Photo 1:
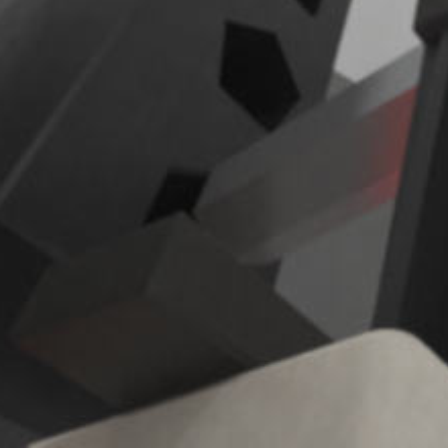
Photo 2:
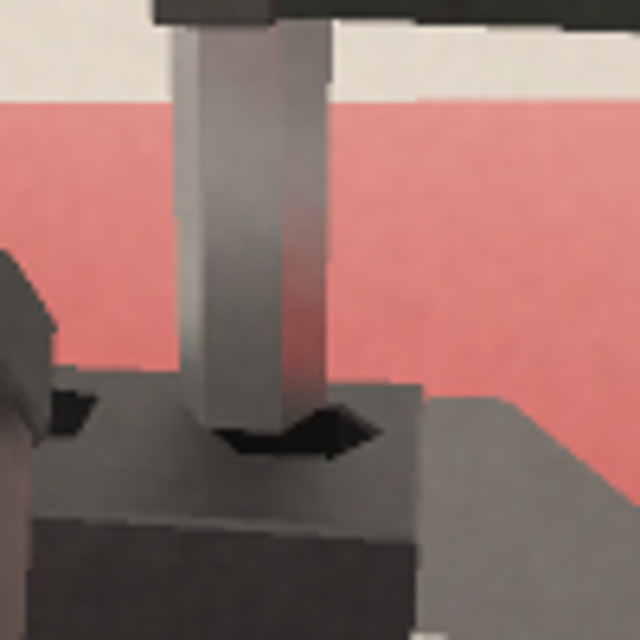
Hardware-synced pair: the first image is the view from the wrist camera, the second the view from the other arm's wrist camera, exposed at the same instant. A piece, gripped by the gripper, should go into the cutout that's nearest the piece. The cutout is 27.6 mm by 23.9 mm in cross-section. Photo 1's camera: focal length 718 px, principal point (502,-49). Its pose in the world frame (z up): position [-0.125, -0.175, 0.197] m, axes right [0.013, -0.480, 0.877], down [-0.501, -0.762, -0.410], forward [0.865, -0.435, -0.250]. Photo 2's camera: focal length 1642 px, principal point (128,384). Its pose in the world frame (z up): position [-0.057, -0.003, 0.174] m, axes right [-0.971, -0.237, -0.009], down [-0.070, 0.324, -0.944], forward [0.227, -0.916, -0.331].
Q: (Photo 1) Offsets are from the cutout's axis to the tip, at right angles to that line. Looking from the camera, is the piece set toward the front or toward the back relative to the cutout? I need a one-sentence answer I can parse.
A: It is set toward the back.
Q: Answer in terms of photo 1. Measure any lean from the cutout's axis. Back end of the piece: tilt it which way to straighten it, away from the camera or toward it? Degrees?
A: Away from the camera, 4.6°
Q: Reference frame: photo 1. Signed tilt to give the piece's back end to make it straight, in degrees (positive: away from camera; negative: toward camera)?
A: +4.6°
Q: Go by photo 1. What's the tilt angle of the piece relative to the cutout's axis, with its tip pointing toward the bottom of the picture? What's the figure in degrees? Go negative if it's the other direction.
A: 5.7
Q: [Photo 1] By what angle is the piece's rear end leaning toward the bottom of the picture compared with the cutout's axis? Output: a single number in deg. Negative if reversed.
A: -5.7
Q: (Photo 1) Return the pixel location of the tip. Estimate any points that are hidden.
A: (239,216)
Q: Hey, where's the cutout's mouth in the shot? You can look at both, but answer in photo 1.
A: (198,228)
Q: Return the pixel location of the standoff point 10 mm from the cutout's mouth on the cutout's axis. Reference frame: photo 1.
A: (235,213)
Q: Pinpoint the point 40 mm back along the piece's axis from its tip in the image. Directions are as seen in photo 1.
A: (371,142)
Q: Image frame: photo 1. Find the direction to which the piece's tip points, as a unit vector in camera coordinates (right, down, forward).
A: [-0.81, 0.50, 0.31]
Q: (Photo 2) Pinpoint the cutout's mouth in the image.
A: (292,427)
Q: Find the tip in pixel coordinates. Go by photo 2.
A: (251,400)
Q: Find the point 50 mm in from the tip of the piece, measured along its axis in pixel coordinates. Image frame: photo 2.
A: (250,116)
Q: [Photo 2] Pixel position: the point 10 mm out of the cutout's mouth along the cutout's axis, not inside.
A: (294,370)
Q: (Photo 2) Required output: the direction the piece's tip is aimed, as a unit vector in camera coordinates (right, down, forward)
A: [0.04, 0.89, 0.45]
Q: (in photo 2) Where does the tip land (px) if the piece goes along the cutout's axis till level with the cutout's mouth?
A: (251,408)
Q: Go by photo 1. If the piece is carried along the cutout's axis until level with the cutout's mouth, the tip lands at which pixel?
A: (234,218)
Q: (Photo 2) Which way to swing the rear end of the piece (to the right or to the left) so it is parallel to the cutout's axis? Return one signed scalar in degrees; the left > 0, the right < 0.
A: -1.0
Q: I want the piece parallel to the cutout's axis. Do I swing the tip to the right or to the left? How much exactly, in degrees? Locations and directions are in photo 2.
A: left, 1.0 degrees
